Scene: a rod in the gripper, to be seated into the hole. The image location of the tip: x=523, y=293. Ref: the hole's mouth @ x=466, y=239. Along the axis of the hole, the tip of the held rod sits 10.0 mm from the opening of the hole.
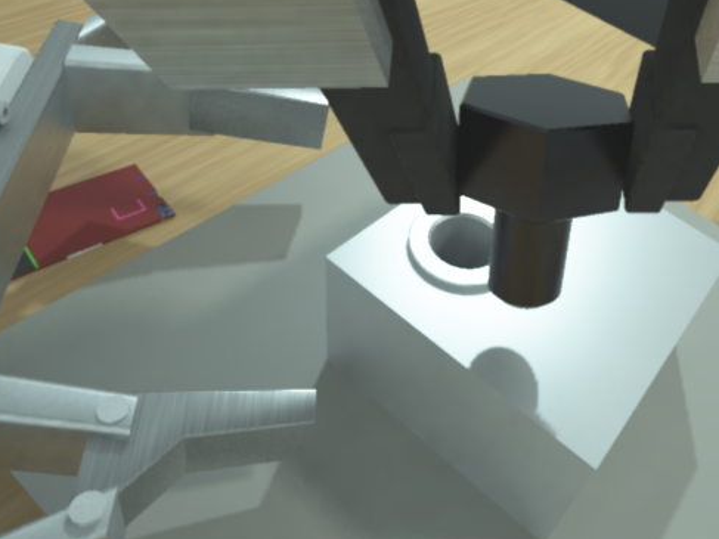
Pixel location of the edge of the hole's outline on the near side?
x=457, y=265

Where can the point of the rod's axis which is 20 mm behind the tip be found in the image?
x=535, y=199

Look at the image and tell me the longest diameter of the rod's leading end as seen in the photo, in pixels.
53

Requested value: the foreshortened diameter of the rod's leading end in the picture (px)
31

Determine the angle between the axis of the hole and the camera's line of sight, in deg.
42

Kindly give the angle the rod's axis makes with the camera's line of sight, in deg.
55

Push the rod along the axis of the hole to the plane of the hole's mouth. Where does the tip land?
x=513, y=323

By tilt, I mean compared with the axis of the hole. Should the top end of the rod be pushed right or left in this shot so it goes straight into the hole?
Right.

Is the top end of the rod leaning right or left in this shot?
Left.

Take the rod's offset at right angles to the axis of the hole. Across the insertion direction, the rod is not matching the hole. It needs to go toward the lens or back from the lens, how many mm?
Back from the lens, 18 mm.

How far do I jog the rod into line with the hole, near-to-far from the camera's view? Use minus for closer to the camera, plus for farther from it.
+18 mm

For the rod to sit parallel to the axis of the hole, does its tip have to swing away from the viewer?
yes
